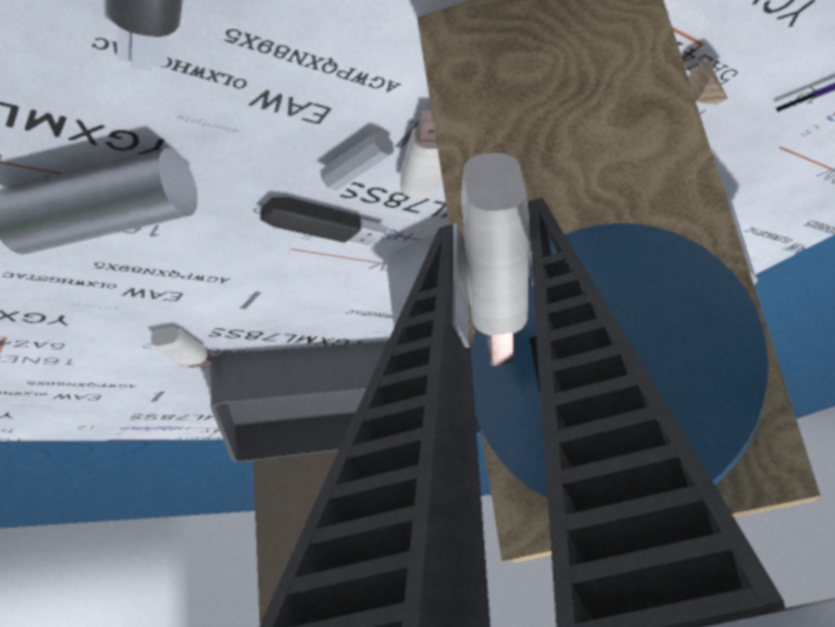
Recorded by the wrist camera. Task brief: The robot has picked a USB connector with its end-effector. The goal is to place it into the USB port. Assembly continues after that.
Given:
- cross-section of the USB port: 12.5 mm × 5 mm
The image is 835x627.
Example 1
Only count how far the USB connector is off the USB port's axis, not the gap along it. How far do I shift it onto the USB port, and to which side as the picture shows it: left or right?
8.1 mm to the right
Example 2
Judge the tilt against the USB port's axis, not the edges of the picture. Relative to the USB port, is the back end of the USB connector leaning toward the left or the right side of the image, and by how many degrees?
Toward the right side, 13 degrees
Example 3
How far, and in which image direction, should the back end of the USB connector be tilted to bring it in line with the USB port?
13° to the left
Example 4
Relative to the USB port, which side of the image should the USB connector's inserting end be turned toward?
Right
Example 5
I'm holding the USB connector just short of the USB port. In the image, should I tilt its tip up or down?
Up
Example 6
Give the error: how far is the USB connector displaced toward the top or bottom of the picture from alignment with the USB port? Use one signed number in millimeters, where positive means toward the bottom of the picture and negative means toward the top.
-3.0 mm
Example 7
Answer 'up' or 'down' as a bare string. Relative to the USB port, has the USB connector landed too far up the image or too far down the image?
up
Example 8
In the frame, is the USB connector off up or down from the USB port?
up
